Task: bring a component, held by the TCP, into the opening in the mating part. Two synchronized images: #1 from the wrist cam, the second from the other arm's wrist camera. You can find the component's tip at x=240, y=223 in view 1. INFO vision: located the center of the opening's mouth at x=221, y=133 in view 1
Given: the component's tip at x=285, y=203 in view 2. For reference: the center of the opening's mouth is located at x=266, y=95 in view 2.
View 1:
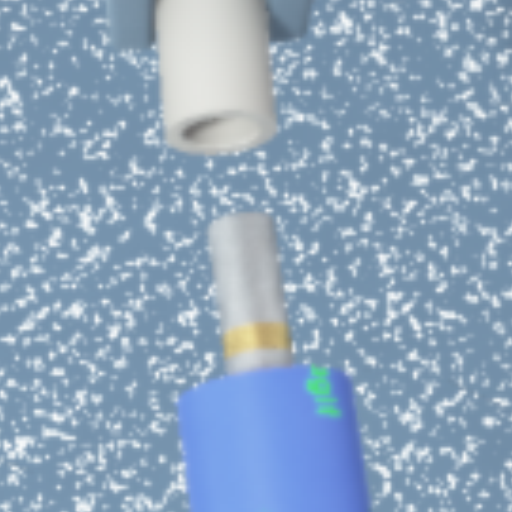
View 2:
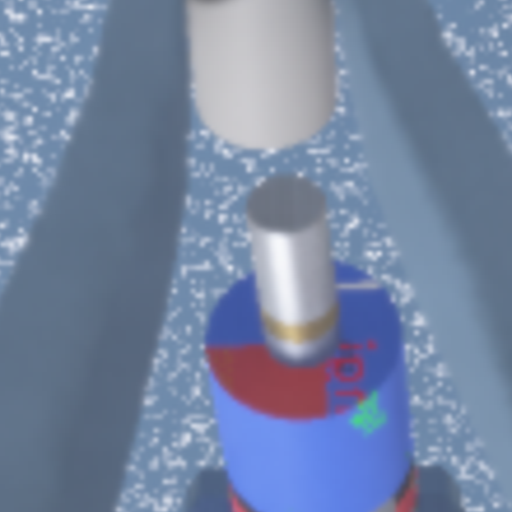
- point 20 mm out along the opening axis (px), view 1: x=239, y=340
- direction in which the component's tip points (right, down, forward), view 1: [-0.13, -0.97, 0.21]
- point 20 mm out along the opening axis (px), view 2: x=277, y=272
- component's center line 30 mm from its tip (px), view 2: x=317, y=442
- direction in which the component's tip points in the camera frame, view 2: [-0.12, -0.79, -0.61]
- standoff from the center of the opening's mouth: 10 mm
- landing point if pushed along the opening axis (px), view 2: x=280, y=115
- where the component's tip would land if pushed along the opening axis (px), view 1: x=231, y=123
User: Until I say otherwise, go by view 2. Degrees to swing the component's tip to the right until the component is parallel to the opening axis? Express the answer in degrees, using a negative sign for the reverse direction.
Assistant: 3
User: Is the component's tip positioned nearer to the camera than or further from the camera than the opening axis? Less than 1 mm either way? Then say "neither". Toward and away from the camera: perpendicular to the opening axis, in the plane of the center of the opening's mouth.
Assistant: nearer
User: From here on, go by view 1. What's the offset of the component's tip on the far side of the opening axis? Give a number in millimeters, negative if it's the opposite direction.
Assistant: -2
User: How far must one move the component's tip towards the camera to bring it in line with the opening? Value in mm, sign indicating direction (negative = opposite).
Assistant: -2
